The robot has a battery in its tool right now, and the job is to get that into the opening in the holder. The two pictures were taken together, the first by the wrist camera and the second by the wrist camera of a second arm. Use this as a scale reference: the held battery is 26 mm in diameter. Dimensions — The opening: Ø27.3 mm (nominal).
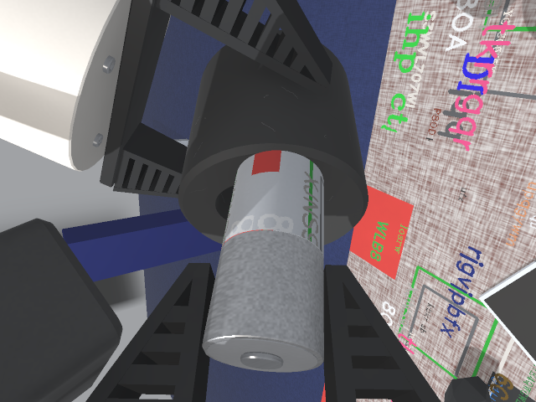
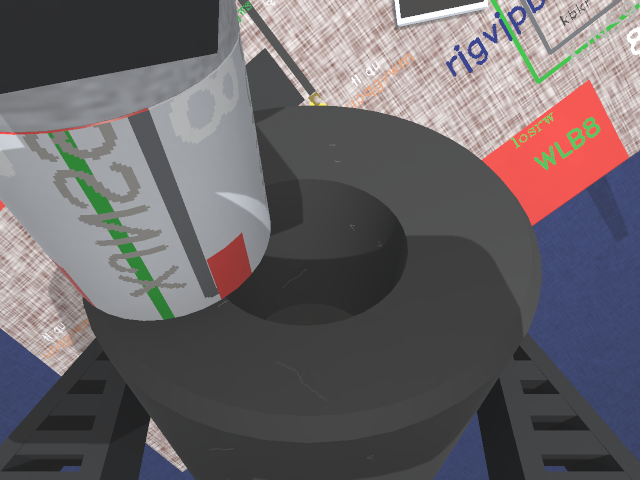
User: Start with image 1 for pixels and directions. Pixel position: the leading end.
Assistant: x=279, y=181

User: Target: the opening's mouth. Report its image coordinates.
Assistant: x=255, y=207

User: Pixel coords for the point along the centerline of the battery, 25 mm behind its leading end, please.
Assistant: x=272, y=254

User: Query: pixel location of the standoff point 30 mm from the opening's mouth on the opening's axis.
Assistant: x=251, y=293

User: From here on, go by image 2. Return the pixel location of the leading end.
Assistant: x=173, y=235

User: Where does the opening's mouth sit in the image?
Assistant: x=307, y=240

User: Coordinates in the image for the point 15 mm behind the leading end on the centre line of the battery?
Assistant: x=134, y=145

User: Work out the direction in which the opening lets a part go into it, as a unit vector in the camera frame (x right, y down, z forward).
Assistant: [0.00, 0.70, 0.71]

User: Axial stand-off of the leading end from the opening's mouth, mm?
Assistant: 1 mm

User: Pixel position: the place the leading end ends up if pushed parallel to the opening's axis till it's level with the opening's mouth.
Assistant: x=176, y=241

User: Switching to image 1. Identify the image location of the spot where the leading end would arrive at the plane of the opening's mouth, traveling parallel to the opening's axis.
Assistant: x=279, y=178

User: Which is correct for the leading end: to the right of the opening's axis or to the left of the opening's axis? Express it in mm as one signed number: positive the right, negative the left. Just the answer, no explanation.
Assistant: 7

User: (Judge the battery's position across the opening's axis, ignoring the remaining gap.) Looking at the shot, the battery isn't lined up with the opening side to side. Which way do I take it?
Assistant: Left

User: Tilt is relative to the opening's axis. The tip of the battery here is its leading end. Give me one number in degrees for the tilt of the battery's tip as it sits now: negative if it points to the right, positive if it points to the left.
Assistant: -4°

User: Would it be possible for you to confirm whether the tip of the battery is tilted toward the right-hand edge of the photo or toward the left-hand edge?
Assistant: It is tilted toward the right-hand edge.

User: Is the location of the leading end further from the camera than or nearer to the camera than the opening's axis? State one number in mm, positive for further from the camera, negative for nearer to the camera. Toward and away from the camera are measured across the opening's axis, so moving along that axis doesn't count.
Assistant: -16

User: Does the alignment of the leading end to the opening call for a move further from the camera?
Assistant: yes

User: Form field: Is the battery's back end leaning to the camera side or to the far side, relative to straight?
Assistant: The back end leans 3° to the camera side.

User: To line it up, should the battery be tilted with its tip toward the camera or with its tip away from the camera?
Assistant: Tilt it 3° with its tip toward the camera.

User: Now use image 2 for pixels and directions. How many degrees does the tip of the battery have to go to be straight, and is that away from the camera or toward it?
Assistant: 5°, toward the camera

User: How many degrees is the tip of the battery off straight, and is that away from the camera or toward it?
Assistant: 5°, away from the camera
